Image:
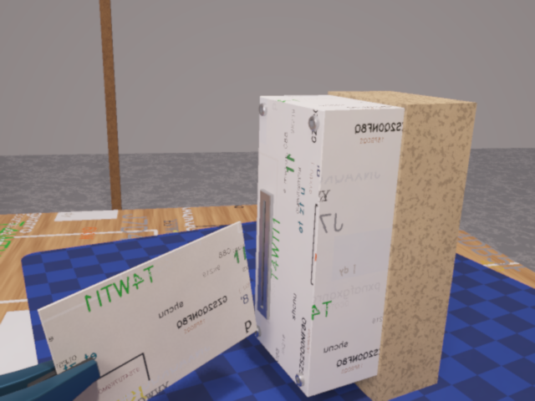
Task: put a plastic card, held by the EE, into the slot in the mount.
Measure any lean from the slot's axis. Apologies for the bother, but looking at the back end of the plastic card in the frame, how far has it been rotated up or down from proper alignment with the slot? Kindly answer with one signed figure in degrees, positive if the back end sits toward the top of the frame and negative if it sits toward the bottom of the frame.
-15°
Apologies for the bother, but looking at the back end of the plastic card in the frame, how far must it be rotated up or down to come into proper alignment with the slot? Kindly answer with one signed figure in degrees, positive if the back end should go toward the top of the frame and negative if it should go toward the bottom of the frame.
+15°
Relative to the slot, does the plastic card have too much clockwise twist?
No.
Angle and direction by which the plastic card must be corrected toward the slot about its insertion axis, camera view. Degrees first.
3° clockwise
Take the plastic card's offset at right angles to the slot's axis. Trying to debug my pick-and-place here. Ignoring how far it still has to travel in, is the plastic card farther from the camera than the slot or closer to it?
Closer
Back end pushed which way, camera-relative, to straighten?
Away from the camera.
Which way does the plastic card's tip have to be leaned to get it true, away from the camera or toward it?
Toward
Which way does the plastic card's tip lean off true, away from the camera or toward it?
Away
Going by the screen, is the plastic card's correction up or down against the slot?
The correction is up on the screen.
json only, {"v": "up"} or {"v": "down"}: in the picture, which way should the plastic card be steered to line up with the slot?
{"v": "up"}
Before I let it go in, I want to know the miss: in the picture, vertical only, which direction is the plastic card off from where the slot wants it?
Down
